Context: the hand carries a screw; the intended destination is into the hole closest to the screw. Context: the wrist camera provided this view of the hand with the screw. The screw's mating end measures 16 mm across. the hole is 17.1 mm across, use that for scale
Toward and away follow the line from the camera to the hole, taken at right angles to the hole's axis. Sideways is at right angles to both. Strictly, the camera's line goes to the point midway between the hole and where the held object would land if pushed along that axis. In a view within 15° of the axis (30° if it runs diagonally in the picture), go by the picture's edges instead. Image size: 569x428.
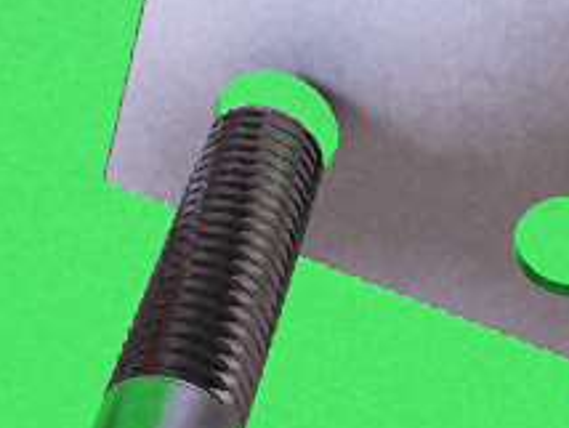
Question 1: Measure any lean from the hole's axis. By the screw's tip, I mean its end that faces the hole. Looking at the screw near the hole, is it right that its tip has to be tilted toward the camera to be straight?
No
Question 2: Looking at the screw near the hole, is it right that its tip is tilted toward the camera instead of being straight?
Yes
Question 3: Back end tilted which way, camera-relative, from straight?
Away from the camera.
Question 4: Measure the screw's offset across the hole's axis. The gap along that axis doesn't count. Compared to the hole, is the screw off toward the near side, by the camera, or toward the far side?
Toward the near side, 1.4 mm.
